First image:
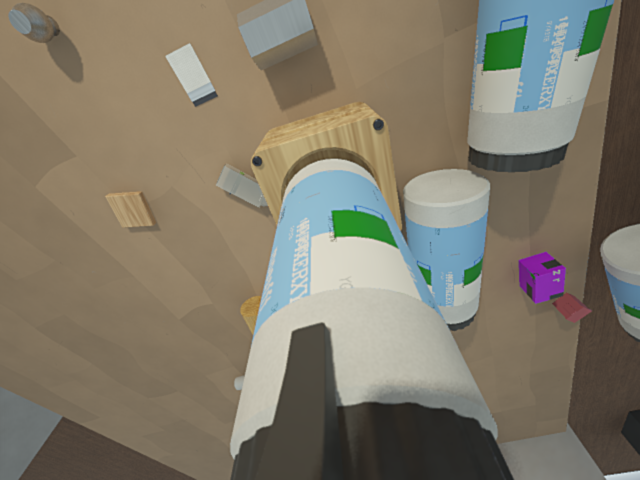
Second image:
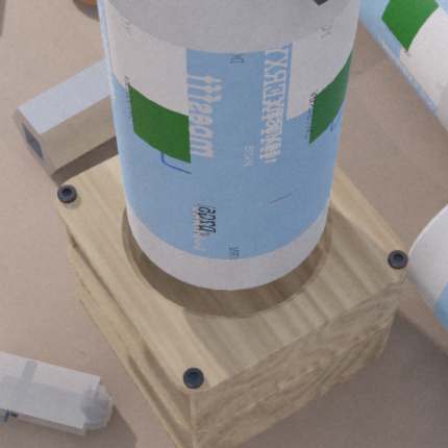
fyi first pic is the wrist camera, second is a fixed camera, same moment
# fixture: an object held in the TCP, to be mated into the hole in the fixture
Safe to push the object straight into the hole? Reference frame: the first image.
Yes. It's lined up and straight, so push it straight in.
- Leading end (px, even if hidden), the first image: (331, 206)
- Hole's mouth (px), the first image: (330, 198)
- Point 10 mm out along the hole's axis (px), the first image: (331, 204)
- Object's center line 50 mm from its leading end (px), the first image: (337, 252)
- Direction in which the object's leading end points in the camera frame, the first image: [-0.02, -0.56, 0.83]
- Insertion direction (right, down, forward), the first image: [-0.02, -0.56, 0.83]
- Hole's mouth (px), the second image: (227, 225)
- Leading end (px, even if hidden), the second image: (227, 205)
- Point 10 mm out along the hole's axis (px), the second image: (227, 208)
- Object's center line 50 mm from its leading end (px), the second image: (228, 104)
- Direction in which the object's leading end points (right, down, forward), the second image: [-0.02, 0.46, 0.89]
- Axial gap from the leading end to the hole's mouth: 12.0 mm
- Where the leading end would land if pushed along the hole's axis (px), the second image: (227, 226)
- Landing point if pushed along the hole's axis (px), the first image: (330, 198)
